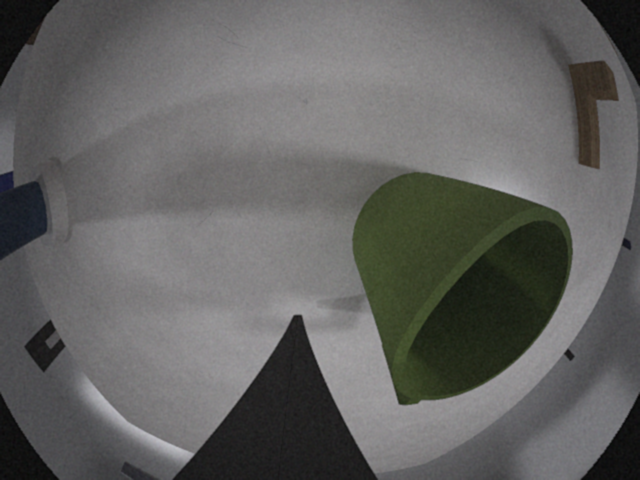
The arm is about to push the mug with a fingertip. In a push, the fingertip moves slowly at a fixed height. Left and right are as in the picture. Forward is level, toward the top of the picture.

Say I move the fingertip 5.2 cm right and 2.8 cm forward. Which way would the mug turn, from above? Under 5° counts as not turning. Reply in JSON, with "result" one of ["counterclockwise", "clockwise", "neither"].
{"result": "neither"}
